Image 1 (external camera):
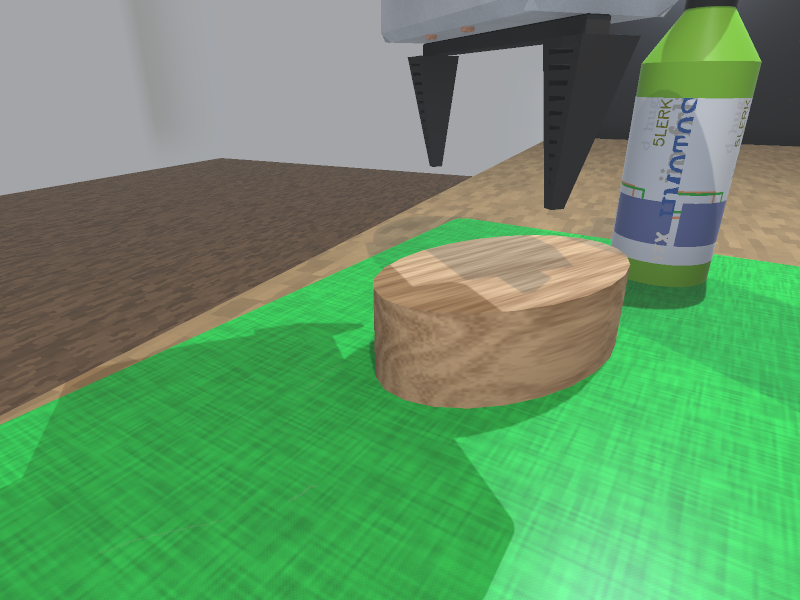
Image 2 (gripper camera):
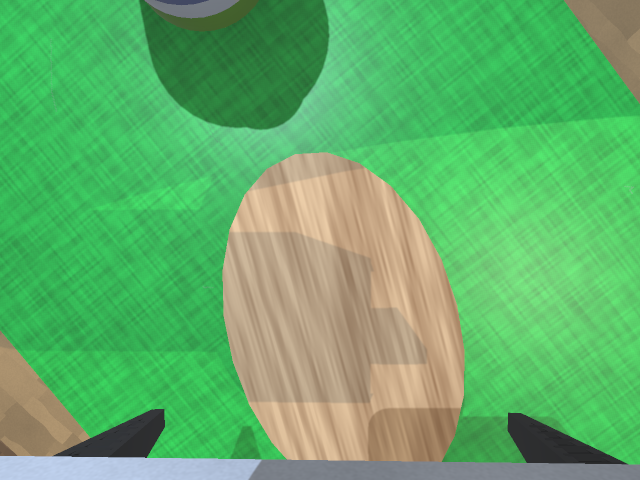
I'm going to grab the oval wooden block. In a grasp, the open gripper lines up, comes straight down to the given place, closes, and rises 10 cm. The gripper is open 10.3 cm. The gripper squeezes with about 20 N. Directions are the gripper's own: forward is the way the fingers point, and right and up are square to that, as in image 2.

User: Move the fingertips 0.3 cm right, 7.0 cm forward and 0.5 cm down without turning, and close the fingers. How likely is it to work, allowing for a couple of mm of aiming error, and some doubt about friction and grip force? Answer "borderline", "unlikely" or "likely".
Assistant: likely

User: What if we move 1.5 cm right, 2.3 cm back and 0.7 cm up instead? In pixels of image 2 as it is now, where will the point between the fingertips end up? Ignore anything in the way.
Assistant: [396, 437]

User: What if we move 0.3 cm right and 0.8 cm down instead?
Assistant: [343, 446]

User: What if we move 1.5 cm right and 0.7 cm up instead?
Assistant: [385, 398]

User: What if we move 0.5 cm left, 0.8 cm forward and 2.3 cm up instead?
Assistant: [316, 337]
